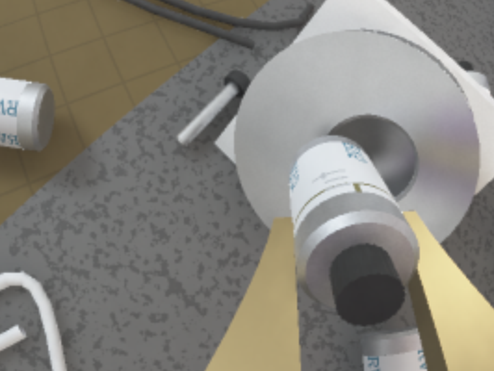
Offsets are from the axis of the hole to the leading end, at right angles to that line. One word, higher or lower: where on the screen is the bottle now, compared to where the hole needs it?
lower
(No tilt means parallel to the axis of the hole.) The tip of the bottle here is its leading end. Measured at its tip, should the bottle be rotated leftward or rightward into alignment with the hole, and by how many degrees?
Rightward, 23°
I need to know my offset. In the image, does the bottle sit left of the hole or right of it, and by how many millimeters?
Left of it, 13.1 mm
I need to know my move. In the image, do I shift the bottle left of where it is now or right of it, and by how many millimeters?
Right of it, 13.1 mm
